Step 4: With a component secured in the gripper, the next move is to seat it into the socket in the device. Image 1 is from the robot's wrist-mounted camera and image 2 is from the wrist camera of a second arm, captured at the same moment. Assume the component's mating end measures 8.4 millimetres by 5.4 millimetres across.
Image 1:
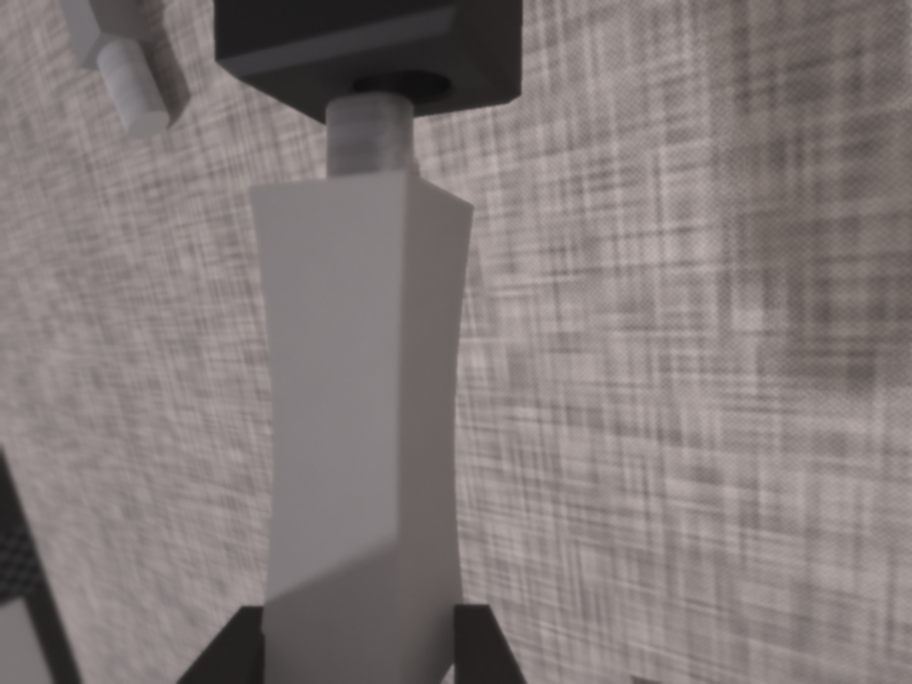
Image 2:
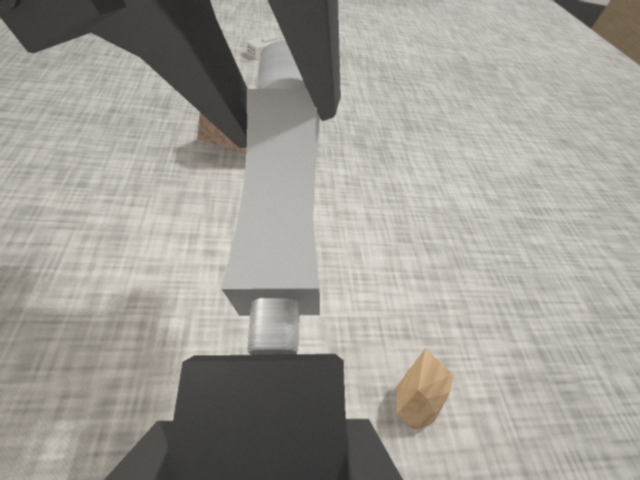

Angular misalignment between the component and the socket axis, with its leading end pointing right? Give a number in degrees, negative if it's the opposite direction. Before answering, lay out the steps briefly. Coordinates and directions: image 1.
Leading end at (369,105)
50 mm back along its center line: (368,624)
If it were straight, that would be at (371,624)
The difference has a component of 2.9 px left
At about 10.29 px/mm, that's 2.9 / 10.29 = 0.3 mm
Its rear end leans asin(0.3 / 50) = 0° that way
Answer: 0
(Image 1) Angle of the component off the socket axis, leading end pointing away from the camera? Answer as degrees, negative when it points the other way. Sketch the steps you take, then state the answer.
Leading end at (369,105)
50 mm back along its center line: (368,624)
If it were straight, that would be at (371,624)
The difference has a component of 0.9 px away from the camera
At about 5.9 px/mm, that's 0.9 / 5.9 = 0.2 mm
Its rear end leans asin(0.2 / 50) = 0° that way
Answer: 0
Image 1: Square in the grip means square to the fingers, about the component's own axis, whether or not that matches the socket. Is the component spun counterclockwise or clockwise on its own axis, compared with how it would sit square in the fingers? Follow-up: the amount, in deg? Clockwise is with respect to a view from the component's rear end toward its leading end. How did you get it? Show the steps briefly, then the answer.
Across its leading end, its midline runs from (334,110) to (407,99)
Square in the fingers, that would run from (327,104) to (412,105)
So it's rolled about 23° counterclockwise
Answer: counterclockwise, 23°
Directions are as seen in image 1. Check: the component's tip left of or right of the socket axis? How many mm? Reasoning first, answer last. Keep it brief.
Leading end at (369,105), socket at (401,90)
Gap along the axis ≈ 1.5 mm
Pushed straight in, it lands at (369,88)
Its miss has a component of 31.5 px left
Scale that way ≈ 10.82 px/mm
Offset = 31.5 / 10.82 = 2.9 mm
Answer: left, 2.9 mm
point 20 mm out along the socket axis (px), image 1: (401,304)
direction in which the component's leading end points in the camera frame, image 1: [0.01, -1.00, -0.06]
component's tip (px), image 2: (272,352)
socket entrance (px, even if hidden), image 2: (258,364)
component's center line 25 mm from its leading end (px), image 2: (279,221)
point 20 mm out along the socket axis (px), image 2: (265,255)
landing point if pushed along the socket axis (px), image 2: (272,362)
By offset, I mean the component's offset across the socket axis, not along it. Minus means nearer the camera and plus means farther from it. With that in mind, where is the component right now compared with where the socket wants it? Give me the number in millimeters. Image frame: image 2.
-1.8 mm
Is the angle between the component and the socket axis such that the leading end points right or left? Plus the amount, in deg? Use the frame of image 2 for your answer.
0°
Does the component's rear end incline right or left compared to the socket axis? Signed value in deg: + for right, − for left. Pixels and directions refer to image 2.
0
